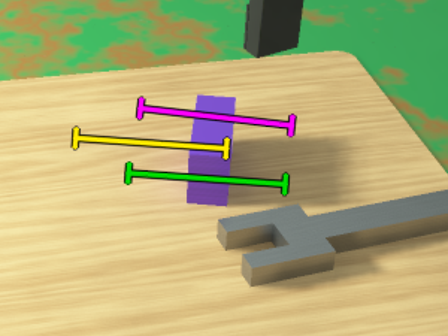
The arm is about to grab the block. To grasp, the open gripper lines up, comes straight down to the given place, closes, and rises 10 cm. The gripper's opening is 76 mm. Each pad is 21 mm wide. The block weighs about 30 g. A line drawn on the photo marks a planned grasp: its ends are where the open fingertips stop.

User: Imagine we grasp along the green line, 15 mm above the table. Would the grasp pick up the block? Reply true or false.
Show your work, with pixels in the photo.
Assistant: Open fingertips: (128, 173) and (285, 184)
Way in: clear.
The fingers overlap it by 14 mm from their tips.
Width at the pads: 19 mm
Once gripped, the pads press on it head-on.
Weight: about 30 g
Center of mass: (211, 149), 25 mm horizontally from the middle of where it's gripped
The pads can hold that.
Answer: true
